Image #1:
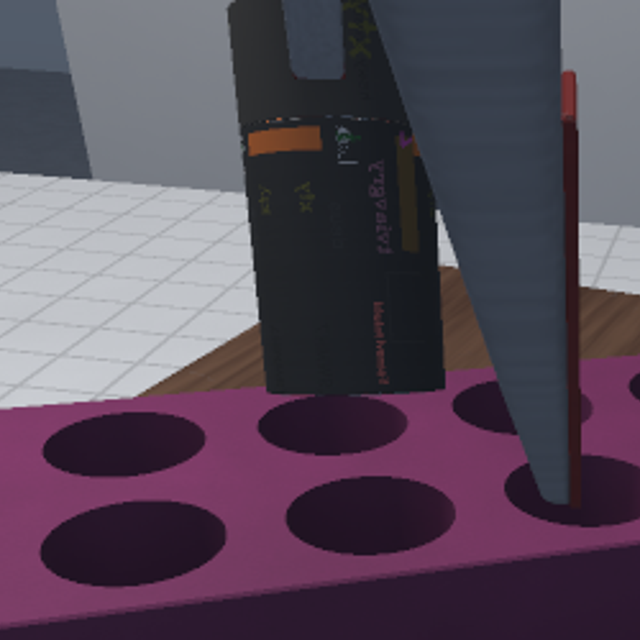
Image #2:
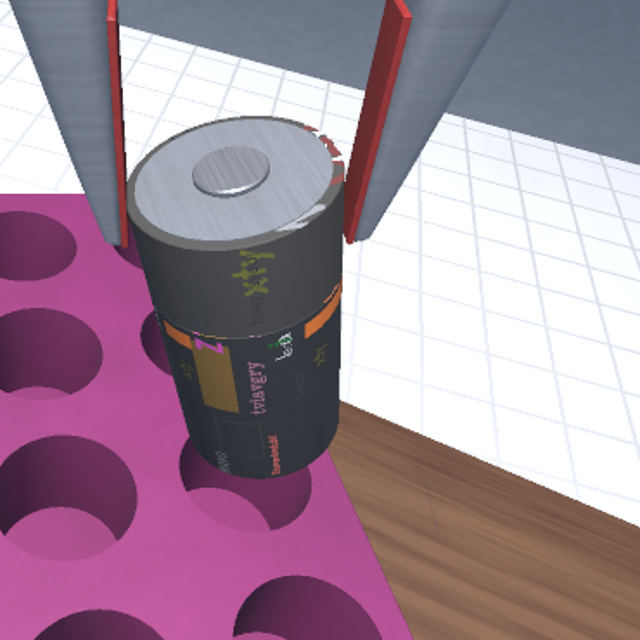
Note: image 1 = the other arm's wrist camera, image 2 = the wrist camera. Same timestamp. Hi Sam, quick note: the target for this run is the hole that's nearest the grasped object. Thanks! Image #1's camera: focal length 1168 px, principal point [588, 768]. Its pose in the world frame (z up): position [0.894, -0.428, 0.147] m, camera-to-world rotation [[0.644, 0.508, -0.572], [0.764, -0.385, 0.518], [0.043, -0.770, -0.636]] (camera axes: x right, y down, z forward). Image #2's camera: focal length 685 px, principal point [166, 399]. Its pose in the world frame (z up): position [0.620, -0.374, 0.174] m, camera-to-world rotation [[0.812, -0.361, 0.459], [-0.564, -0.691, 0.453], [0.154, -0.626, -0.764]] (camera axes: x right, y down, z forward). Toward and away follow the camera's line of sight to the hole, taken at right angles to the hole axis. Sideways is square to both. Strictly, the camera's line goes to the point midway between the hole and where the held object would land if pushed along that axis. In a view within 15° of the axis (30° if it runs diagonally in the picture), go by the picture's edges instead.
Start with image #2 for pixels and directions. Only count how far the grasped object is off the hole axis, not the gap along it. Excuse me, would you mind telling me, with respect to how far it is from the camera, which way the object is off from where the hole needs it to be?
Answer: Too near the camera
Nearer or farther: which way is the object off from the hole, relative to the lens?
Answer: Nearer
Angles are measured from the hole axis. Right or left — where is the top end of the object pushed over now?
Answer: It is pushed over to the left.
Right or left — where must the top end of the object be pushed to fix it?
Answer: It must be pushed to the right.
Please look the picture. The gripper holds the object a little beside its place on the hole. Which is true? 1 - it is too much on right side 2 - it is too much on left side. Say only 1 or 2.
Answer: 2
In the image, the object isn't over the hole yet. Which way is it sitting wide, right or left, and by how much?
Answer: Left, 1.9 mm
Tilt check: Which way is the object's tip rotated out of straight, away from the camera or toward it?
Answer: The tip is rotated 9° away from the camera.
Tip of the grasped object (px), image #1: [357, 391]
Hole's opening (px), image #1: [371, 513]
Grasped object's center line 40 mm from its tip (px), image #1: [338, 152]
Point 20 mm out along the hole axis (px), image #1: [363, 416]
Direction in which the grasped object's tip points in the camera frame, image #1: [0.01, 0.94, 0.35]
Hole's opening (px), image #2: [245, 471]
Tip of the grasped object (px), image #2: [261, 414]
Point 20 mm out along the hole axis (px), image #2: [267, 422]
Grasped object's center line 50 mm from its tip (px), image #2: [238, 233]
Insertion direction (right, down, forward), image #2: [-0.15, 0.63, 0.76]
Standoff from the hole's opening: 23.8 mm
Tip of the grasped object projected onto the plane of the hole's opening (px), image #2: [236, 473]
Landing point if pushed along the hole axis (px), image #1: [367, 507]
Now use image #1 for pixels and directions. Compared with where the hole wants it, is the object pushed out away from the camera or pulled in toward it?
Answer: Pushed out
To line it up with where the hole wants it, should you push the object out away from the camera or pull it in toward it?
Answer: Pull in
